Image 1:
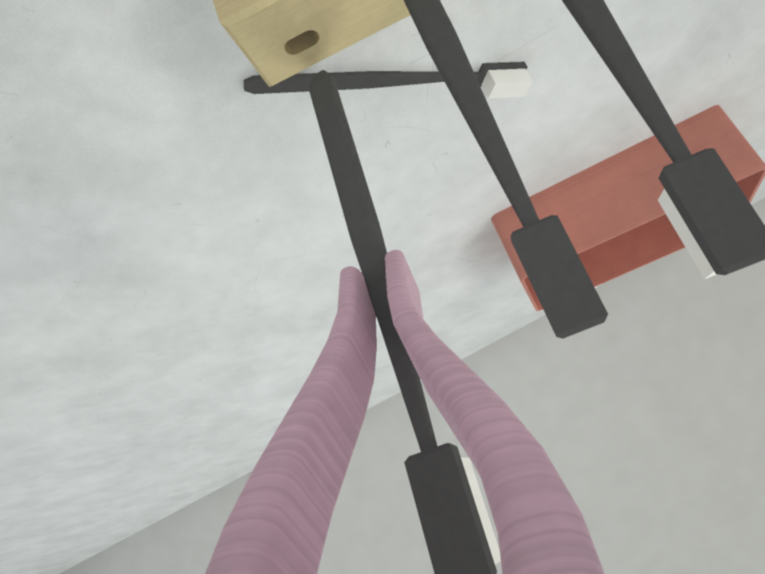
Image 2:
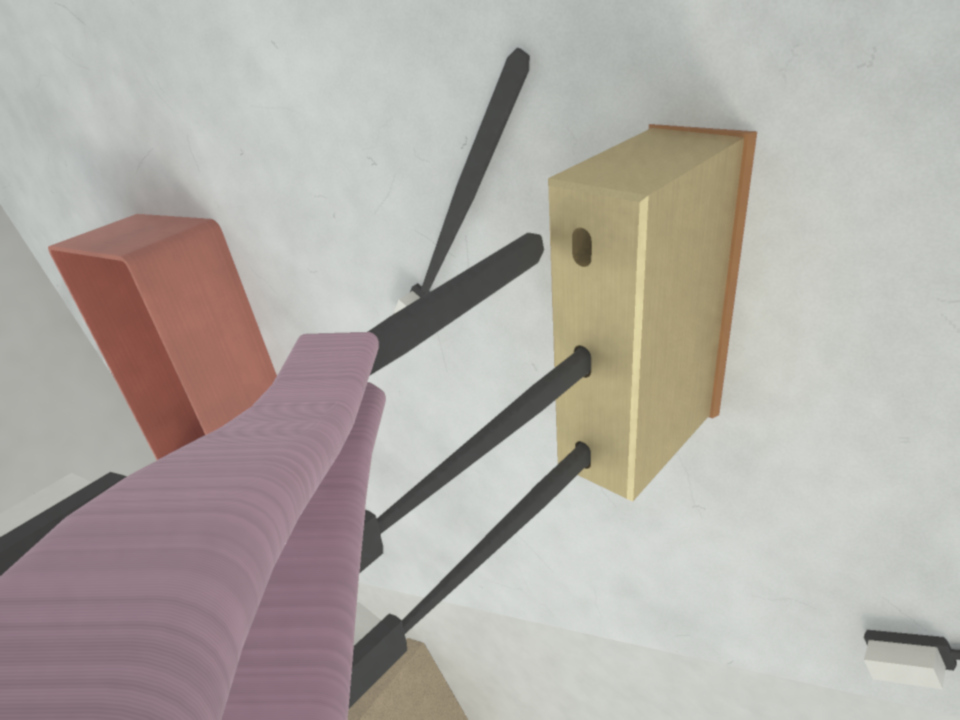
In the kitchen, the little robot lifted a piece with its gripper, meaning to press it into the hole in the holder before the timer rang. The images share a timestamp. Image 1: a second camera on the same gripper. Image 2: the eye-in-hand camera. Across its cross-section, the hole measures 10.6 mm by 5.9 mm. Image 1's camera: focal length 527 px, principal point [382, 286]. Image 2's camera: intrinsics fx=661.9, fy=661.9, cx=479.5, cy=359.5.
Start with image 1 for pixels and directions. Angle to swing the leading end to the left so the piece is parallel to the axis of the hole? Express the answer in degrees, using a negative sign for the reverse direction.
3
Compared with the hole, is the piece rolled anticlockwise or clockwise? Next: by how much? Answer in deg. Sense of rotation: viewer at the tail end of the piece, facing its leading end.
10° anticlockwise
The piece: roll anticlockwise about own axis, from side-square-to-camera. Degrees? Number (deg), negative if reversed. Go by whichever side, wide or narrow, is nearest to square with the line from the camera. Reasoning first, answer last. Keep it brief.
Across its leading end, its midline runs from [312, 80] to [326, 71]
Square to the camera, that would run from [310, 78] to [327, 73]
So it's rolled about 21° anticlockwise
Answer: 21
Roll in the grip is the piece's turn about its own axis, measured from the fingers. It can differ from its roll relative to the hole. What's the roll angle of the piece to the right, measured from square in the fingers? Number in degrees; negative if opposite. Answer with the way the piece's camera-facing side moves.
-10
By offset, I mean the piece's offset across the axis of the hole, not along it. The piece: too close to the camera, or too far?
Too far
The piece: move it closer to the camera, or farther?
Closer
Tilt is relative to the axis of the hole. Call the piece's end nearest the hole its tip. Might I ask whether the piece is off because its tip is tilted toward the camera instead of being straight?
No
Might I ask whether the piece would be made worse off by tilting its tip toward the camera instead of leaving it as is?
No
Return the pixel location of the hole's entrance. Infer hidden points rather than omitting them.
[301, 42]
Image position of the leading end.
[318, 75]
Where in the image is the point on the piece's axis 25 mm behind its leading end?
[337, 138]
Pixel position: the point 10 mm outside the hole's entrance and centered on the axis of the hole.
[312, 69]
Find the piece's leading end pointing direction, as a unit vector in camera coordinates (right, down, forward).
[-0.26, -0.87, 0.42]
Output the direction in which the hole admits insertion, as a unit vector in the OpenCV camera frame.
[-0.33, -0.89, 0.32]
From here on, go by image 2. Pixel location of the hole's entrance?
[581, 247]
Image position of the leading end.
[539, 243]
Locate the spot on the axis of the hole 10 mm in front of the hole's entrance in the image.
[558, 262]
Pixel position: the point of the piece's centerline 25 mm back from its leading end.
[484, 278]
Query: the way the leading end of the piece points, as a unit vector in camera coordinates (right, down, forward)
[0.57, -0.45, 0.69]
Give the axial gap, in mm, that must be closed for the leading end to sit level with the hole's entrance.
3.5 mm
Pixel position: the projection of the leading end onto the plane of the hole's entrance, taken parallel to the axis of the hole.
[547, 238]
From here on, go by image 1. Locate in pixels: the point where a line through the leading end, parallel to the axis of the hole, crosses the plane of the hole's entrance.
[315, 66]
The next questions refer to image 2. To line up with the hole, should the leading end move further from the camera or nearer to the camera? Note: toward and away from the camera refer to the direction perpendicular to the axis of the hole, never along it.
nearer
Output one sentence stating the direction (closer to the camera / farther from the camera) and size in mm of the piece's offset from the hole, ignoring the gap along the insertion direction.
The piece is 8.5 mm farther from the camera.
